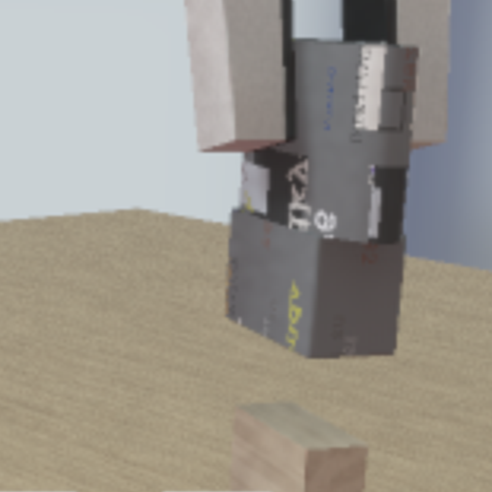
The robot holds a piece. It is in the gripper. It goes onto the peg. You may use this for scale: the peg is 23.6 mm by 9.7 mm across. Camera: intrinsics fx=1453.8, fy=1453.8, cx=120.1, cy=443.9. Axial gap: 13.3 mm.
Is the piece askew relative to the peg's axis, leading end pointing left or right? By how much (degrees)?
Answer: 0°
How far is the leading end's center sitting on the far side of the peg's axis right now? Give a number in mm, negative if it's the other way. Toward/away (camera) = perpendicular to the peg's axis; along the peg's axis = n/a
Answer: 0
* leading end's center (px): (305, 335)
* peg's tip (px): (298, 424)
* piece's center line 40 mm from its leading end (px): (329, 45)
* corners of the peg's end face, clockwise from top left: (234, 404), (291, 401), (369, 445), (307, 449)
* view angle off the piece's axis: 78°
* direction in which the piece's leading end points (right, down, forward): [-0.04, 0.96, 0.29]
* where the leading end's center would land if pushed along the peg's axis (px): (298, 424)
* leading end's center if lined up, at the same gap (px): (305, 335)
